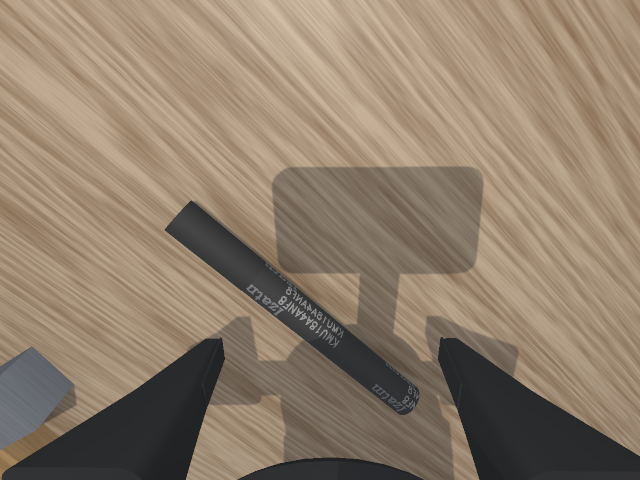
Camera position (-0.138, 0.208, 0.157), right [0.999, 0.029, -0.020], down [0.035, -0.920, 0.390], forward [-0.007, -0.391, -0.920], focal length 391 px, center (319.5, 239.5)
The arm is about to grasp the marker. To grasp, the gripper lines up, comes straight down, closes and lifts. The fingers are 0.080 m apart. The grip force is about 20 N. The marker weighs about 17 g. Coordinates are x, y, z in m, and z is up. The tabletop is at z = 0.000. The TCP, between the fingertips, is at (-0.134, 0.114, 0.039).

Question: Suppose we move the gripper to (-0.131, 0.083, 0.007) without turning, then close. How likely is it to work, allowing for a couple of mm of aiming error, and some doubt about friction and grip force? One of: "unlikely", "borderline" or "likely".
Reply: borderline

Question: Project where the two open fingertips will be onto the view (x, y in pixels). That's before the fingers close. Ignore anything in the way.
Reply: (249, 358) and (417, 358)

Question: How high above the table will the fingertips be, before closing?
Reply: 0.007 m
